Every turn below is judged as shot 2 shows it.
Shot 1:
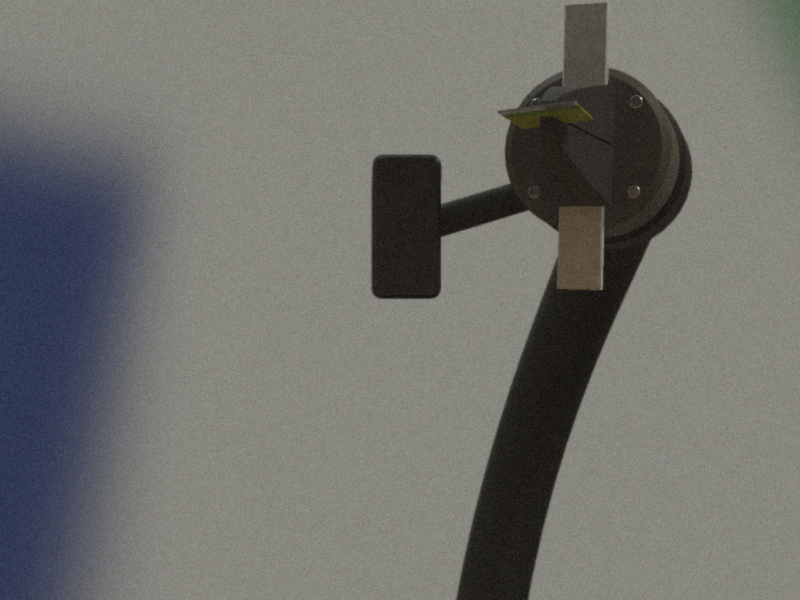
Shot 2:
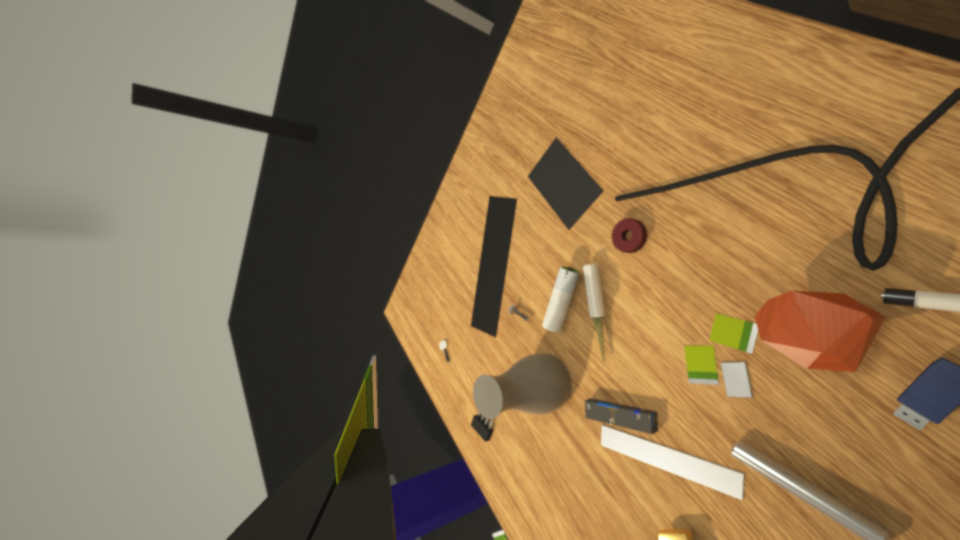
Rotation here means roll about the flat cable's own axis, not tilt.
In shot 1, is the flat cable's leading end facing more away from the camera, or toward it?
Toward
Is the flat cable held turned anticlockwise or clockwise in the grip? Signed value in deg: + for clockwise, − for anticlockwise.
+5.7
